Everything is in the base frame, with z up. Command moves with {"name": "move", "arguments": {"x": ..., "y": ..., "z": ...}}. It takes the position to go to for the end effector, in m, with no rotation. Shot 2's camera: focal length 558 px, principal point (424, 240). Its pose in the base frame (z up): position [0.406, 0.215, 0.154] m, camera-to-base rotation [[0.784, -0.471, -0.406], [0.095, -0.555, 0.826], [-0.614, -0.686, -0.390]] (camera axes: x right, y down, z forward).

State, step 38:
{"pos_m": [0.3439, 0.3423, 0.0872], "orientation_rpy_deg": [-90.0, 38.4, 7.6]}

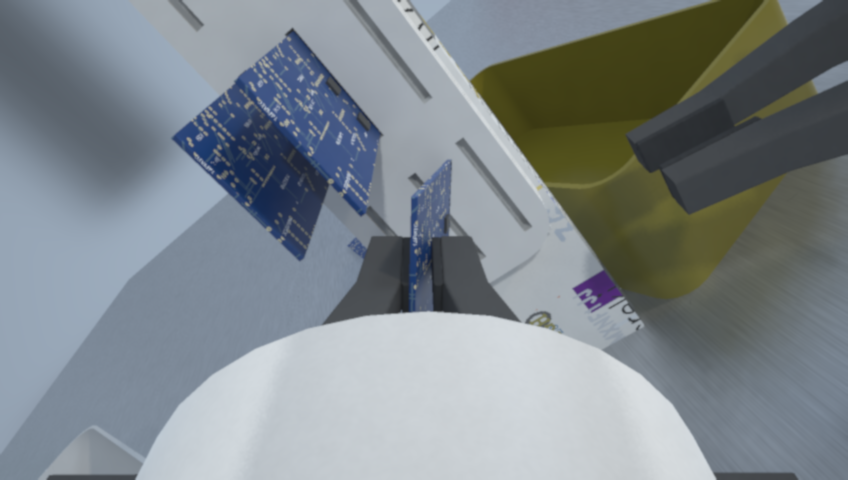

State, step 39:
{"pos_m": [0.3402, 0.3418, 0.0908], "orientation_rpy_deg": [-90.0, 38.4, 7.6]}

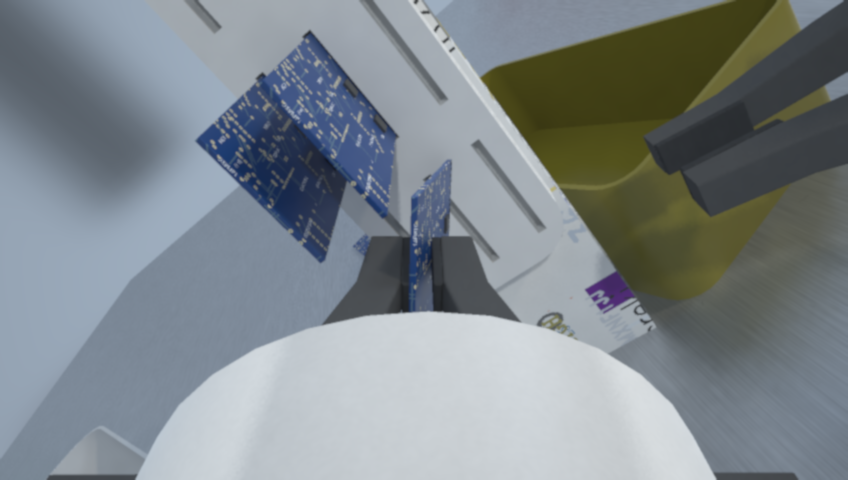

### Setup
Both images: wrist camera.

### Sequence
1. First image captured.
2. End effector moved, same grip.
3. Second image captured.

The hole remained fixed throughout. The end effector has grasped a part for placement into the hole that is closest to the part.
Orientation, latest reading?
[-90.0, 38.4, 7.6]
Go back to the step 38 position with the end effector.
{"name": "move", "arguments": {"x": 0.3439, "y": 0.3423, "z": 0.0872}}
